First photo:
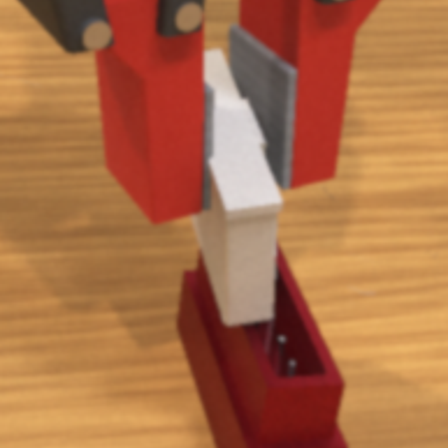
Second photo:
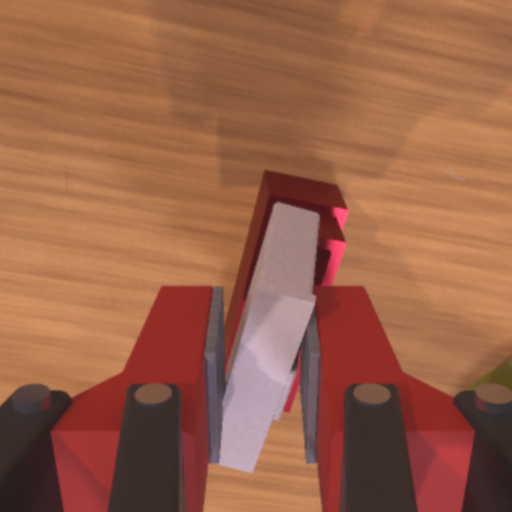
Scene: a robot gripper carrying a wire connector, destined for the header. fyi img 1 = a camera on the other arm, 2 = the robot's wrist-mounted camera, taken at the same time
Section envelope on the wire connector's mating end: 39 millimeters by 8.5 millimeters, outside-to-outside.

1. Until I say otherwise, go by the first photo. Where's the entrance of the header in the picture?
[268, 297]

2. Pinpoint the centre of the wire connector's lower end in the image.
[221, 241]

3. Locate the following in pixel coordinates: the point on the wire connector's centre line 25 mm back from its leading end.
[223, 140]

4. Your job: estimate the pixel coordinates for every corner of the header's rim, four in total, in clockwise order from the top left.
[216, 231], [260, 229], [328, 374], [276, 377]

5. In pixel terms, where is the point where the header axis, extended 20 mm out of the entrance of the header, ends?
[283, 206]

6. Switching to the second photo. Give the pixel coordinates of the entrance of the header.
[285, 328]

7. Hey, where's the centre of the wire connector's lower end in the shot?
[271, 290]

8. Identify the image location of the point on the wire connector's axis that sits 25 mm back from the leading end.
[256, 374]

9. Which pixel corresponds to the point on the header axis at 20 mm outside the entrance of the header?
[295, 385]

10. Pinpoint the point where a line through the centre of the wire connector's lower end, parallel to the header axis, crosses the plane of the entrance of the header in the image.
[269, 279]

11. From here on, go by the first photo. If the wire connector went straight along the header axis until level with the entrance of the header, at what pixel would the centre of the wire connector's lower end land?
[218, 261]

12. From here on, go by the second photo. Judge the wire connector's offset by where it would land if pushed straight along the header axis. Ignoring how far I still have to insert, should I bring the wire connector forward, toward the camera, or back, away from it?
I should bring it back.

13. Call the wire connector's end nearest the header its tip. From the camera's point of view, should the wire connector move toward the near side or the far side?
Toward the far side.

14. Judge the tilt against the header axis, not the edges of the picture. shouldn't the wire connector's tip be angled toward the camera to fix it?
no

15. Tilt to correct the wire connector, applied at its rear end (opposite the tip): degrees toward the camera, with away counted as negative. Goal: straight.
4°

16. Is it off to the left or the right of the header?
left

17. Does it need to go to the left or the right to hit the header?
right

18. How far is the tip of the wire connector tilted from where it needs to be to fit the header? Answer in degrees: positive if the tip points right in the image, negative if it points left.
+11°

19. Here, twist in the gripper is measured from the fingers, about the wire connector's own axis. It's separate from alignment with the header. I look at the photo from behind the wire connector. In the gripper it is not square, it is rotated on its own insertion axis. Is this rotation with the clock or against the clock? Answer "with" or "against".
with

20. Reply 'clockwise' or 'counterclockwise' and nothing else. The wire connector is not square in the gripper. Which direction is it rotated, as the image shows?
clockwise

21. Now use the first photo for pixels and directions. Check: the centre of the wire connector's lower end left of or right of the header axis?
Left

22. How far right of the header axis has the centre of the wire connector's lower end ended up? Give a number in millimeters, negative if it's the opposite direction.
-9.7

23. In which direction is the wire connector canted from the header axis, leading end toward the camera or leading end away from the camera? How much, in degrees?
Away, 10°
